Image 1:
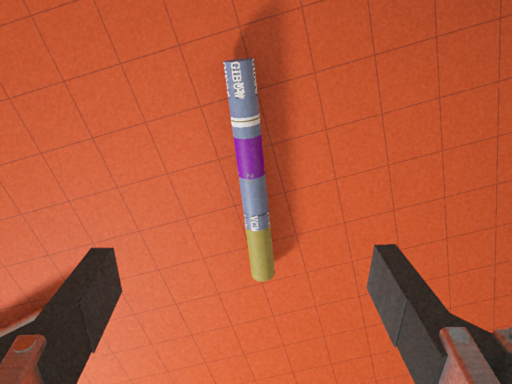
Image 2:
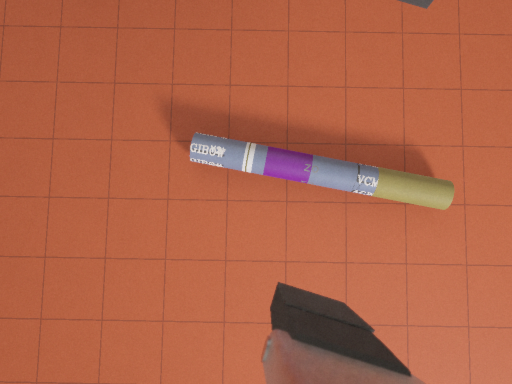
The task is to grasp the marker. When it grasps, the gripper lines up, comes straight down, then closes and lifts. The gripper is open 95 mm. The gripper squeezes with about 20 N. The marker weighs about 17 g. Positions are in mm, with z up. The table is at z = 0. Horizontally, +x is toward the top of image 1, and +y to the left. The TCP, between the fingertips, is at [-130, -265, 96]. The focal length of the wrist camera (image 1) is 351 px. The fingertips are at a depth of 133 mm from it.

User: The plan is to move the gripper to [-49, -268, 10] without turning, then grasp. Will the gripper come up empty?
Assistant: Yes.

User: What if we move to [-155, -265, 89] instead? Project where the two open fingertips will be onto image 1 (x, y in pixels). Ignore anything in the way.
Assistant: [134, 307] and [356, 304]

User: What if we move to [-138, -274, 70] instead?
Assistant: [162, 246] and [370, 244]

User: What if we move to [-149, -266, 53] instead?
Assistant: [154, 247] and [340, 245]

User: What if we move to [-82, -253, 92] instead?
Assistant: [61, 142] and [352, 142]
